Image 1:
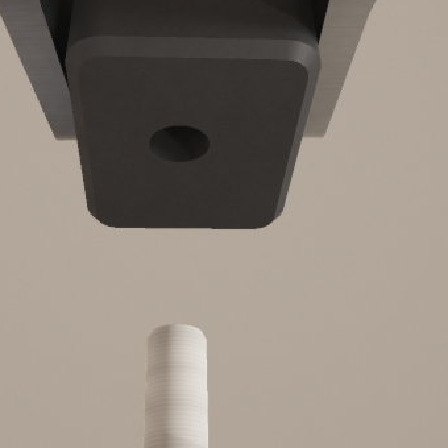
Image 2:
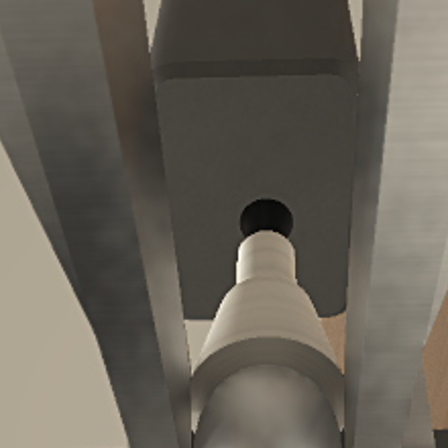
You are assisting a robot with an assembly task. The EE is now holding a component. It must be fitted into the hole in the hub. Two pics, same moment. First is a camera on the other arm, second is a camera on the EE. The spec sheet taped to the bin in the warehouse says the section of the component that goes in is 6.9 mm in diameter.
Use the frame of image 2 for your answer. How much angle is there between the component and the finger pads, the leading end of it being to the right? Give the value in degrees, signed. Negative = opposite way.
0
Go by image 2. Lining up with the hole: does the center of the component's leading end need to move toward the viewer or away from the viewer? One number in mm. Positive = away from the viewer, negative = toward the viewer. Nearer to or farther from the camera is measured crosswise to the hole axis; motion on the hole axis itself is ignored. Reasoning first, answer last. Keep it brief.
Image 2: leading end at [266, 253], hole at [266, 223]
Image 1: leading end at [176, 334], hole at [179, 144]
Let g be the gap along the axis, d the offset away from image 2's camera, and s the offset to the right in image 2
s ≈ 0.0 mm
In image 2 it looks 3.6 mm out along the axis: 0.48 g + 0.88 d = 3.6
In image 1 it looks 22.1 mm out along the axis: 0.8 g - 0.6 d - 0.02 s = 22.1
Solving: g = 21.8 mm, d = -7.8 mm
=> 7.8
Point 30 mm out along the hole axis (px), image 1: [178, 383]
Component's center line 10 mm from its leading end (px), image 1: [175, 425]
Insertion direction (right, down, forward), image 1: [-0.01, -0.79, 0.62]
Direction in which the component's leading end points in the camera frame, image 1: [-0.01, -0.79, 0.62]
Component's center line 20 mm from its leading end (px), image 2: [267, 349]
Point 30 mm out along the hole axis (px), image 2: [267, 345]
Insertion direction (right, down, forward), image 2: [0.00, -0.66, 0.75]
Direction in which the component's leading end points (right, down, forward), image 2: [0.00, -0.67, 0.75]
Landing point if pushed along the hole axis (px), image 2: [265, 171]
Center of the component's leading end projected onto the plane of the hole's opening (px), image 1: [177, 179]
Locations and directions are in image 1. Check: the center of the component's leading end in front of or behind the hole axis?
Behind
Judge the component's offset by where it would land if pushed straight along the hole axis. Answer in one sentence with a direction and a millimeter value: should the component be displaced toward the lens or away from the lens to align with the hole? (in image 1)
It should be displaced 7.9 mm toward the lens.
